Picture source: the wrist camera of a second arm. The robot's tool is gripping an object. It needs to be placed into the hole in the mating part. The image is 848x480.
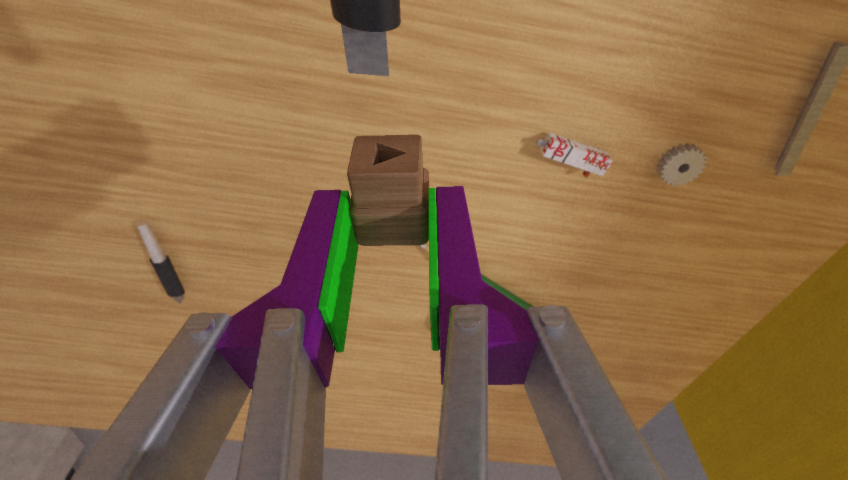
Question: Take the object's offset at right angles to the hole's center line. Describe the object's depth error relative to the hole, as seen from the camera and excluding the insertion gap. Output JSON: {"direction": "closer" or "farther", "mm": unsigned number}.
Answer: {"direction": "closer", "mm": 4.0}
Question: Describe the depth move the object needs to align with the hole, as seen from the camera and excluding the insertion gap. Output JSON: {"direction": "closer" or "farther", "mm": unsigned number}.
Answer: {"direction": "farther", "mm": 4.0}
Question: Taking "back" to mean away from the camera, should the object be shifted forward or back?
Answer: back
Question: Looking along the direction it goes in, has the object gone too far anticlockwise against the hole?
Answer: No
